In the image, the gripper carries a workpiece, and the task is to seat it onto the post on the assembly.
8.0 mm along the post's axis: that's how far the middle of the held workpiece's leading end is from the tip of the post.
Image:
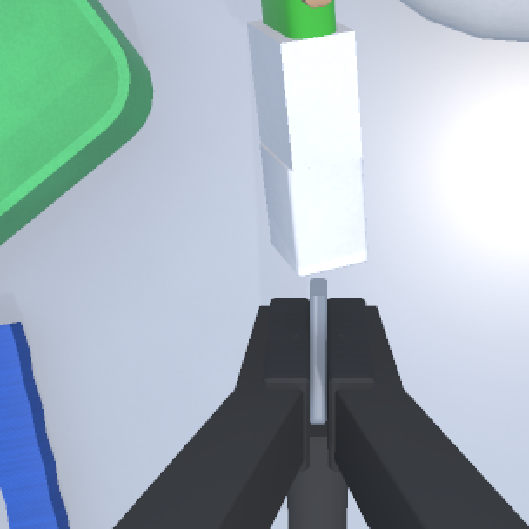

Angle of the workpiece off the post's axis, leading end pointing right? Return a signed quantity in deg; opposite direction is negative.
5
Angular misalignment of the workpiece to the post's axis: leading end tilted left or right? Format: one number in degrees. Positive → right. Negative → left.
5
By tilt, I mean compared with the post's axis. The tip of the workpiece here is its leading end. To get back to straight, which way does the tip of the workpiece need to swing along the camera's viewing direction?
Away from the camera
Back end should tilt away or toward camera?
toward
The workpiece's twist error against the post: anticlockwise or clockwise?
The twist error is anticlockwise.
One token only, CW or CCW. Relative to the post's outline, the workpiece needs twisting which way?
CW
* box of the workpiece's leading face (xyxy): [270, 228, 370, 278]
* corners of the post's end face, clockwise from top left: (310, 278), (326, 278), (327, 296), (310, 296)
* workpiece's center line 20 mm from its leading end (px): (306, 113)
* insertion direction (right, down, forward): [0.00, 0.84, 0.54]
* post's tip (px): (318, 287)
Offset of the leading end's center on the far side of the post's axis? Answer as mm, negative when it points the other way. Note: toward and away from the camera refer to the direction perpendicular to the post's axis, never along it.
-4.1
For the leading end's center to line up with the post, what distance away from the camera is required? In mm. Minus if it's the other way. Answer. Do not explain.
4.1
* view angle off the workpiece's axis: 65 degrees
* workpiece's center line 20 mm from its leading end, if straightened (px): (319, 115)
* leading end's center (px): (318, 252)
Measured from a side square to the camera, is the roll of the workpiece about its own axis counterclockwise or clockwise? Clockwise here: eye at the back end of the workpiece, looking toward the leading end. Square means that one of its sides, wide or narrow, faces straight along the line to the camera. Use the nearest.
counterclockwise
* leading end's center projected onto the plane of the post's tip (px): (318, 301)
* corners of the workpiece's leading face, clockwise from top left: (270, 243), (336, 228), (370, 262), (298, 278)
